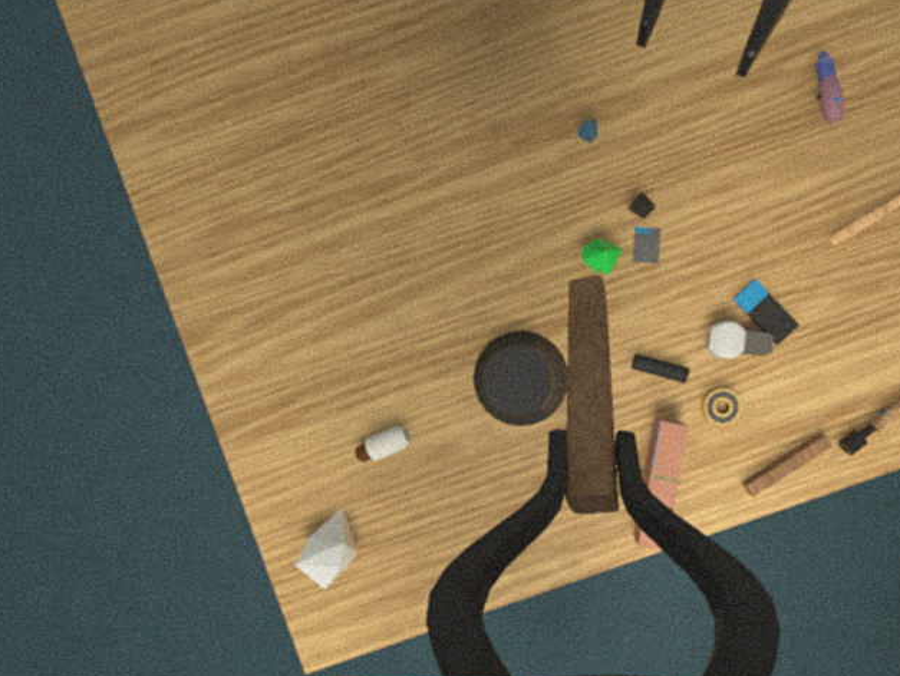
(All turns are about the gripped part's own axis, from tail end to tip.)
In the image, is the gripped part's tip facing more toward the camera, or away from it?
away
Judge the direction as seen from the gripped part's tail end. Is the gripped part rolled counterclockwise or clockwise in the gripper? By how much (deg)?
counterclockwise, 13 degrees
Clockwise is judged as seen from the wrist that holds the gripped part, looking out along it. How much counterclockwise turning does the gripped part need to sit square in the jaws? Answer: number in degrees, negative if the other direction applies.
-13
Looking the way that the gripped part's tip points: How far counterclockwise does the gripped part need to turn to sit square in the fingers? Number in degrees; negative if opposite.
-13
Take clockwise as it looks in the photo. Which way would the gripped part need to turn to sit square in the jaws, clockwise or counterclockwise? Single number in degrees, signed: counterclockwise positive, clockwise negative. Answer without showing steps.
-13
